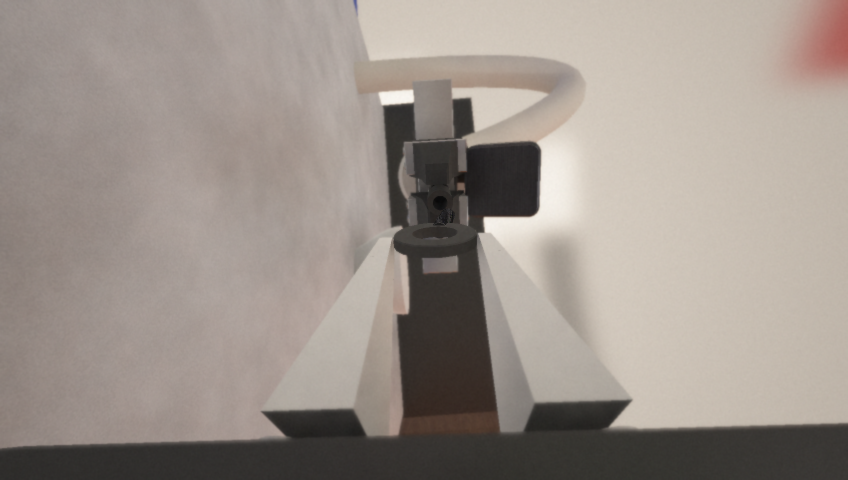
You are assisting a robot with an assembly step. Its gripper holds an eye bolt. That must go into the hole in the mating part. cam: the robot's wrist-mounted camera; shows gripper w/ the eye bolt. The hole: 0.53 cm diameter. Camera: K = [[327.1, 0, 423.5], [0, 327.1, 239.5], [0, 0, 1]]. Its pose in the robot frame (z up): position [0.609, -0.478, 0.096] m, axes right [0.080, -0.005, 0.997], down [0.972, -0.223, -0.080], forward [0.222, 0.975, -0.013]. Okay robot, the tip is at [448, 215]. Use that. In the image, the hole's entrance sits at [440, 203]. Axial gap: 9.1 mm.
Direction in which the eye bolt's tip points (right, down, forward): [0.20, -0.30, 0.93]
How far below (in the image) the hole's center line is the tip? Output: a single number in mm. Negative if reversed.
2.3
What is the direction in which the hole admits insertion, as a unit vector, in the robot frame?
[-0.09, 1.00, 0.04]
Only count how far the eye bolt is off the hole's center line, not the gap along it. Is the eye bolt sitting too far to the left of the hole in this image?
No
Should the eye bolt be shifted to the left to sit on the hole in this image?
Yes
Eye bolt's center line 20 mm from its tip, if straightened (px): [451, 232]
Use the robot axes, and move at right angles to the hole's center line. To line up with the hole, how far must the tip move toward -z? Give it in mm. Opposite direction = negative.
2.3
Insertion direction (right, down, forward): [0.02, -0.31, 0.95]
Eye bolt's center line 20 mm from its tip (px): [438, 231]
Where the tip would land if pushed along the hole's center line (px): [446, 209]
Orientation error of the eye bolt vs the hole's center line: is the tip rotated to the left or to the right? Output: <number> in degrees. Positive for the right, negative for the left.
10
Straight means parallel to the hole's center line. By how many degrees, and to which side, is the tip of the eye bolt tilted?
10° to the right
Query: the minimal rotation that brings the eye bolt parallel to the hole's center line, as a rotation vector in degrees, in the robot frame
[-10, -1, 1]
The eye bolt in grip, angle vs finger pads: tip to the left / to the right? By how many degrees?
10° right
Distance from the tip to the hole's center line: 3.4 mm
